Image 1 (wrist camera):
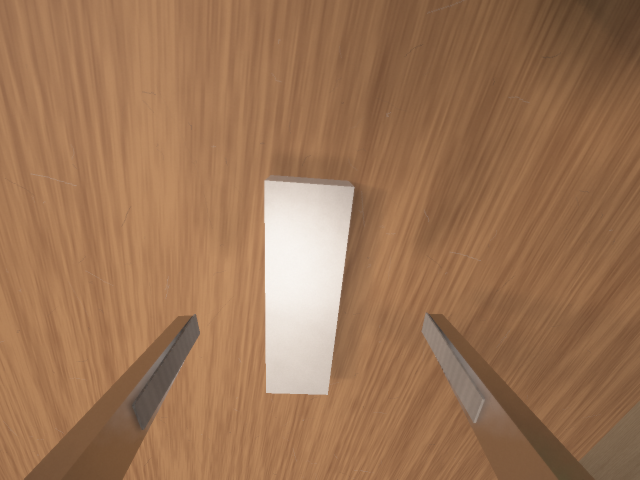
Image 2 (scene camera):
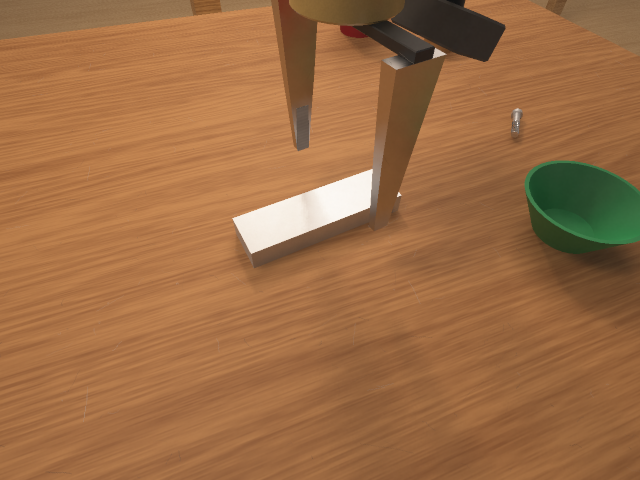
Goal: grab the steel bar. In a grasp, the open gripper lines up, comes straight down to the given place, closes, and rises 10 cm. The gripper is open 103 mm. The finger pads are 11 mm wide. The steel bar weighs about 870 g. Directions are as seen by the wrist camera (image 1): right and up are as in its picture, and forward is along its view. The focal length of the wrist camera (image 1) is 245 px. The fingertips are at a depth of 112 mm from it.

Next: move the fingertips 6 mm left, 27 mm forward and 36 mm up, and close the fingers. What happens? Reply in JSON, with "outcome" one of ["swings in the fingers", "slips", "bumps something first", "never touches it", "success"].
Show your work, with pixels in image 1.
Open fingertips: (211, 242) and (393, 243)
Their height above the table: 6 mm
Way in: clear.
The fingers overlap it by 13 mm from their tips.
Width at the pads: 42 mm
Once gripped, the pads press on it head-on.
Weight: about 870 g
Center of mass: (302, 298), 35 mm horizontally from the middle of where it's gripped
That's more twist than the pads can resist.
Answer: {"outcome": "swings in the fingers"}
